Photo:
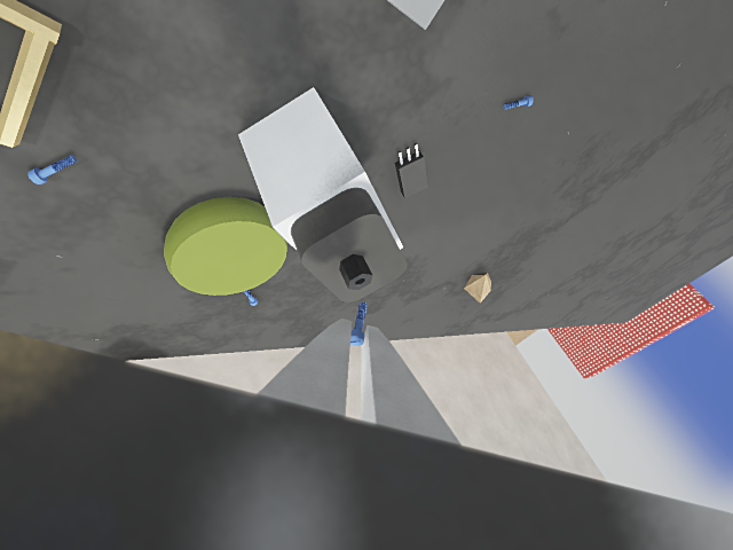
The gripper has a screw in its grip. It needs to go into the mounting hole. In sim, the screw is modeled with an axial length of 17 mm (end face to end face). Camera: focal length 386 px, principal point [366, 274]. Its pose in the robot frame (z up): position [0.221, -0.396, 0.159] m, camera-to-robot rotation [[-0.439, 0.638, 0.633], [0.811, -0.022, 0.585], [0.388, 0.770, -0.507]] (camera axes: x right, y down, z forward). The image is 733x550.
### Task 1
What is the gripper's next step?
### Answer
Tilt the screw's tail end 27° right and 21° away from the camera, pivoting on its leading end. Shift the screw 2.7 mm right and 1.5 mm away from the camera. Then slide it straight in.
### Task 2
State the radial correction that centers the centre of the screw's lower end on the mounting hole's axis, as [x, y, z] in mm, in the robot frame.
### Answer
[-0.7, 3.0, 0.0]
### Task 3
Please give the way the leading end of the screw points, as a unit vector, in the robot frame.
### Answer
[-0.05, 0.55, -0.83]
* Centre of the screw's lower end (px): [363, 304]
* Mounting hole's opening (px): [360, 282]
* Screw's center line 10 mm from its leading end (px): [358, 325]
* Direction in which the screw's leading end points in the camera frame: [0.15, -0.68, 0.72]
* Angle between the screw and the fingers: 36°
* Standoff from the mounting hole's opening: 10.0 mm
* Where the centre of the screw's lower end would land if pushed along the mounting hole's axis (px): [353, 283]
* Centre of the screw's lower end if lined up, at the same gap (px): [370, 302]
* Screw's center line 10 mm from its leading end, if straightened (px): [373, 326]
